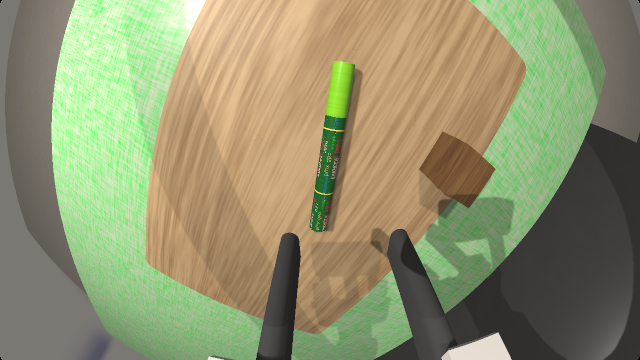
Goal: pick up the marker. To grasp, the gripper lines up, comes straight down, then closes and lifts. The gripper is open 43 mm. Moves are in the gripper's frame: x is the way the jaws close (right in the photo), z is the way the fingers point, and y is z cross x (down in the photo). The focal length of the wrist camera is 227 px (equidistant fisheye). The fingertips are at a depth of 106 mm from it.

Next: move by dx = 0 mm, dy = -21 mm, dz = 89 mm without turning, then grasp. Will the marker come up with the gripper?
Yes

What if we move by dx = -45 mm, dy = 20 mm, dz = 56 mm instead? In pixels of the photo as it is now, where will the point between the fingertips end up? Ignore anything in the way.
(276, 217)

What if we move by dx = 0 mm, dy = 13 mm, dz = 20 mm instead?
(341, 240)

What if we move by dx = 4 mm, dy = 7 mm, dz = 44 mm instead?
(345, 210)

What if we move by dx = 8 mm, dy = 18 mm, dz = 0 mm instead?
(358, 269)
